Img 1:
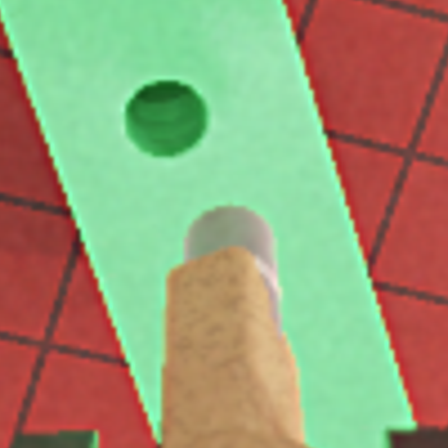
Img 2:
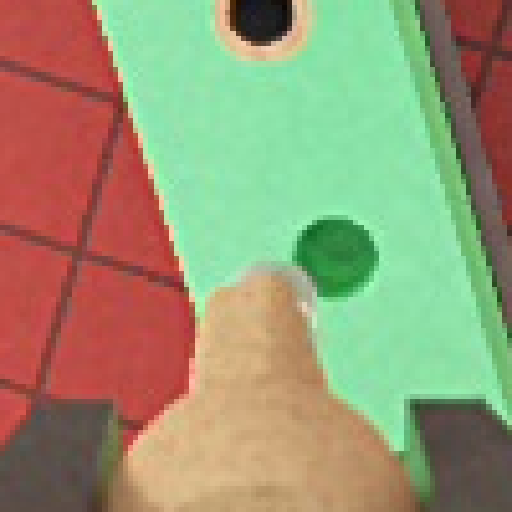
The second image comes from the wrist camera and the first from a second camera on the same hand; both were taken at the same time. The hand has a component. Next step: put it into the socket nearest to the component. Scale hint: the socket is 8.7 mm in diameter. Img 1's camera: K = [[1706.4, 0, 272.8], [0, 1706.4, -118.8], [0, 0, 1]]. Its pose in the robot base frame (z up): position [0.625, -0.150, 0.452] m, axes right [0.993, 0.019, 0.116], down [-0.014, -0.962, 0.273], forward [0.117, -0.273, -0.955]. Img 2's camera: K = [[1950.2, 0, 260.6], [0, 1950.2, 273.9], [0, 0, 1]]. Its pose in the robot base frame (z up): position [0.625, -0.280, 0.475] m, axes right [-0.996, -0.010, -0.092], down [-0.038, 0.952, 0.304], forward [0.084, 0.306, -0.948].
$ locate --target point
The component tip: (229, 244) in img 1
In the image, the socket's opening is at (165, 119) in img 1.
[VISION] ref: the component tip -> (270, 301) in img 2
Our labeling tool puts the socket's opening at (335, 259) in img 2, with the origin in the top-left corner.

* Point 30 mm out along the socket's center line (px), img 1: (184, 260)
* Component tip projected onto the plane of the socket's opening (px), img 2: (289, 231)
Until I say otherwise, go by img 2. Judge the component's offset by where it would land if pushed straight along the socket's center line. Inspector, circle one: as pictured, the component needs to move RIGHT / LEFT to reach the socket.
Right
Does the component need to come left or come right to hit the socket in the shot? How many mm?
Right, 5.1 mm
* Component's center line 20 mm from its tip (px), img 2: (267, 381)
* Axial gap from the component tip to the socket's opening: 22.0 mm
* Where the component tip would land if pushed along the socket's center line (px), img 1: (209, 143)
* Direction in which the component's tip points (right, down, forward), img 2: [0.02, -0.30, 0.95]
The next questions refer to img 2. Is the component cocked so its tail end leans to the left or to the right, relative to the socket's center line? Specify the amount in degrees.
4.2° right
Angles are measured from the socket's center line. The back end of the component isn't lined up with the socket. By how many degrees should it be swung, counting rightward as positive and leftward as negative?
-4.2°
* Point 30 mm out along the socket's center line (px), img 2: (316, 364)
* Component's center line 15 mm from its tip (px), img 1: (232, 330)
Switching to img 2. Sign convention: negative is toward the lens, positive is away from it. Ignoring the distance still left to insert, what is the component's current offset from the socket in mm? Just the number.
-1.9
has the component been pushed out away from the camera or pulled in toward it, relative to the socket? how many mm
pulled in toward the camera, 1.9 mm
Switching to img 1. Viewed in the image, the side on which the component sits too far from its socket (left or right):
Right
